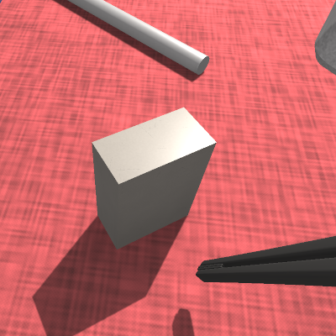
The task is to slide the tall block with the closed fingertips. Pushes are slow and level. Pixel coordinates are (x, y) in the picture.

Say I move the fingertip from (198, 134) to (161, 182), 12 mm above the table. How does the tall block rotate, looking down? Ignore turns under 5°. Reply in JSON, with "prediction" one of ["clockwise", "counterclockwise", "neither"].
{"prediction": "neither"}
